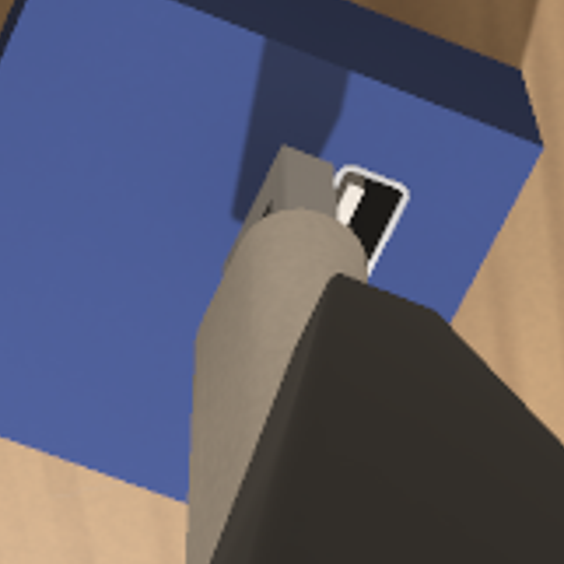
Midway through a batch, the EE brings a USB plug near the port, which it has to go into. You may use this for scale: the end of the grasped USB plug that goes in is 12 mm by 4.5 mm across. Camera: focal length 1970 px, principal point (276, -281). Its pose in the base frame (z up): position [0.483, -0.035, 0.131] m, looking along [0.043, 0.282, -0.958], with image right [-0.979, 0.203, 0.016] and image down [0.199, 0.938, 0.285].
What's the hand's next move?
Move the USB plug 5 mm right and 4 mm to the far side. Then slide it straight in.

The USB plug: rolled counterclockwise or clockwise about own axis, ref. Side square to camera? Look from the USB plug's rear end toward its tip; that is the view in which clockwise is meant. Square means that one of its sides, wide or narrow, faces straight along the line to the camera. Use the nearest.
clockwise

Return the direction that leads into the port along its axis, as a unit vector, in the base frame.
[0.00, 0.00, -1.00]

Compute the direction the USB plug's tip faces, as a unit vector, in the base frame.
[0.00, 0.00, -1.00]

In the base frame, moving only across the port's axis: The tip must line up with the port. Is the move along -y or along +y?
+y

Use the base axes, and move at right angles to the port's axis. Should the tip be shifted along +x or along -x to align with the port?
-x
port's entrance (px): (343, 244)
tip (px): (277, 215)
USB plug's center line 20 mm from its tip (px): (281, 367)
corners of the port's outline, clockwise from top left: (346, 168), (405, 191), (340, 318), (281, 296)
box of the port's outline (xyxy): [281, 168, 405, 318]
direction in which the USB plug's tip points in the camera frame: [-0.01, -0.29, 0.96]
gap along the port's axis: 2 mm
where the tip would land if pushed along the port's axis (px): (277, 203)
